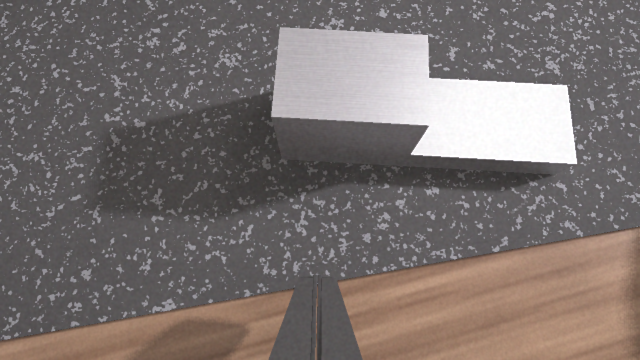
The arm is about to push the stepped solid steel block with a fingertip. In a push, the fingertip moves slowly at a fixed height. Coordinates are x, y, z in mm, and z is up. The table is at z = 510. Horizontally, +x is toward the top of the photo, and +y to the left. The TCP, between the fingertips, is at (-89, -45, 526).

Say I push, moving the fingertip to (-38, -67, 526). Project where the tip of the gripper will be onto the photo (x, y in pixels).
(383, 129)

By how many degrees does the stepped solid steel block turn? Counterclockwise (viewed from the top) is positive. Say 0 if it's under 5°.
0
